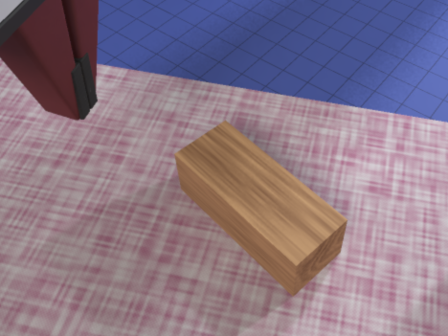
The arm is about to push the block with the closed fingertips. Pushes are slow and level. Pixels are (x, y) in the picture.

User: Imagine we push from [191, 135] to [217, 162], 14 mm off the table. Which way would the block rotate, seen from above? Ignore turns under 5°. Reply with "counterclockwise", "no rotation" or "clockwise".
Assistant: no rotation
